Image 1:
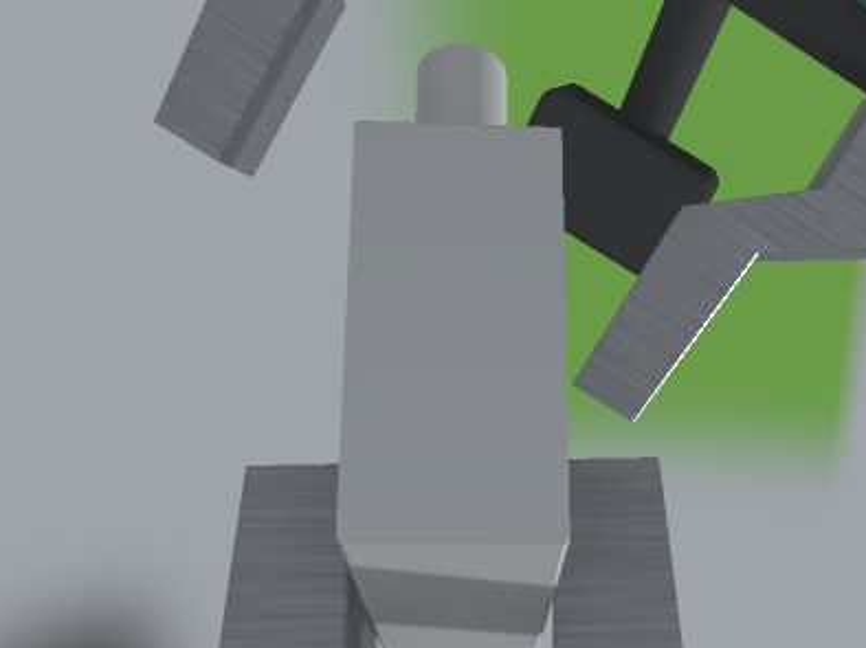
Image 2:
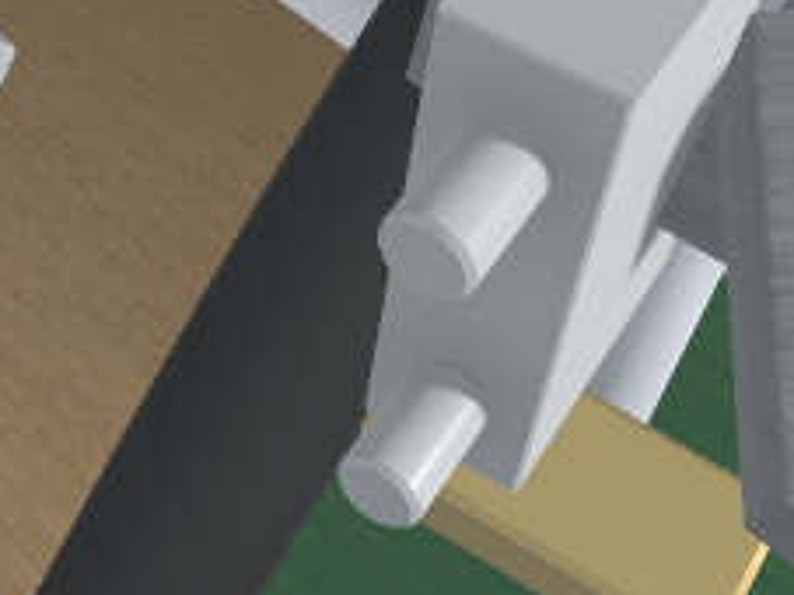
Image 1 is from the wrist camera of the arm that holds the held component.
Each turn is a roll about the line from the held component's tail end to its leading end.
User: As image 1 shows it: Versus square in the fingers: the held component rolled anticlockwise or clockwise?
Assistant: Clockwise

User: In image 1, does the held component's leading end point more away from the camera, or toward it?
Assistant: Away
